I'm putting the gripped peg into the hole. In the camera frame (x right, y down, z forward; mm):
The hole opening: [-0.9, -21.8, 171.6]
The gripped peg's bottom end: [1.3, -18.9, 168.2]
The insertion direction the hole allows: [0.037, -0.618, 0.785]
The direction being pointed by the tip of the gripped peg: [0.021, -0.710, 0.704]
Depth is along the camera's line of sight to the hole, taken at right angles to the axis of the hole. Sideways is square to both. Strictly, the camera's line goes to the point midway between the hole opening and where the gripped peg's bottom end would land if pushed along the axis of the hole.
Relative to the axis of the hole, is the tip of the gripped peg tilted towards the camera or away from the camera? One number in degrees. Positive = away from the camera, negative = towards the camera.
-7
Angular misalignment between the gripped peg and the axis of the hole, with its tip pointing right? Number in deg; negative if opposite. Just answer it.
-1
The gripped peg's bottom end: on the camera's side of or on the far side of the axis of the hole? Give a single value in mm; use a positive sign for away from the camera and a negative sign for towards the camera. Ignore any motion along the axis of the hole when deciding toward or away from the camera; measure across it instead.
0.0
